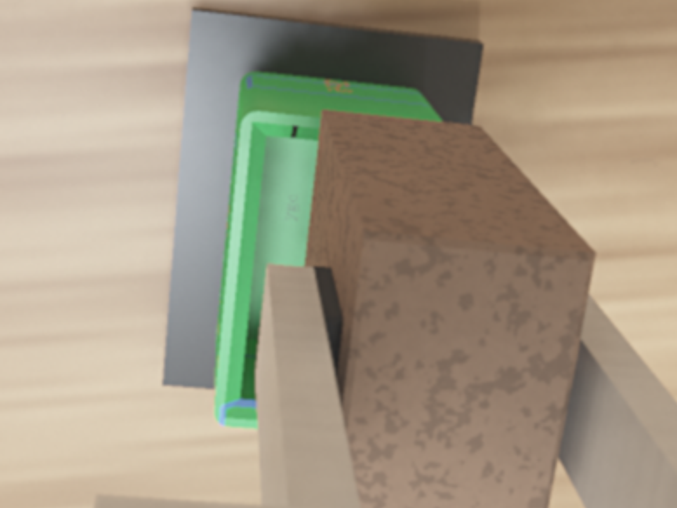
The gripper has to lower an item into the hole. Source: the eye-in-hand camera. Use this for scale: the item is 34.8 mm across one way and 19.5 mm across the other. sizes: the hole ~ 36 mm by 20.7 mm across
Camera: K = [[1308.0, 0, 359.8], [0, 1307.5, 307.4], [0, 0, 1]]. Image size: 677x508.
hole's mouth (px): (332,283)
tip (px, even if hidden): (382,253)
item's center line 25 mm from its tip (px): (408,319)
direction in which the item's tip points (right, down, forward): [-0.09, -0.33, 0.94]
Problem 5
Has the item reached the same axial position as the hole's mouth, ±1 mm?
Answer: no
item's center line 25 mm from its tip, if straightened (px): (408,320)
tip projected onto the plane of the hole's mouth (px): (379,245)
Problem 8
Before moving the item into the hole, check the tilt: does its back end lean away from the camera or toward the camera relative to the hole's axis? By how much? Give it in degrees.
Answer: 0 degrees
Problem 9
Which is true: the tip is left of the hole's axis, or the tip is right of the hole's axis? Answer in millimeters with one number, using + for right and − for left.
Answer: 7.3
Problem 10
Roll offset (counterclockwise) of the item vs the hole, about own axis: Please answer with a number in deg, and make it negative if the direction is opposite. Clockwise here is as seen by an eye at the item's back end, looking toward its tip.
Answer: 0
